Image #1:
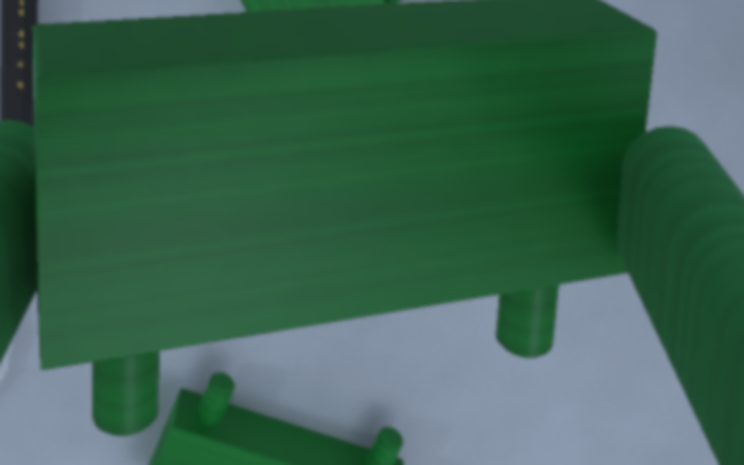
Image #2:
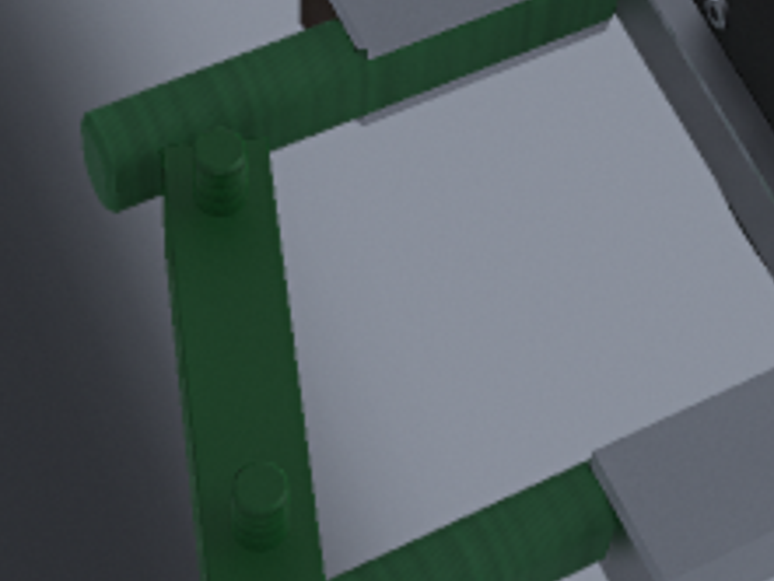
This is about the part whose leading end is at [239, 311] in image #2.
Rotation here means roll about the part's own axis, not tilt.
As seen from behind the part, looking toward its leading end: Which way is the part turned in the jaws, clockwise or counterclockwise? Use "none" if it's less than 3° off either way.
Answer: counterclockwise
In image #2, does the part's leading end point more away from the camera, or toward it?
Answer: toward
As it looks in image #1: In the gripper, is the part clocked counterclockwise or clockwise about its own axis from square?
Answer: counterclockwise
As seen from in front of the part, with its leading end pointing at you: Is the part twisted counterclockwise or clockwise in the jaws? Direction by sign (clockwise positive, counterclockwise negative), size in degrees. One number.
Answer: 18
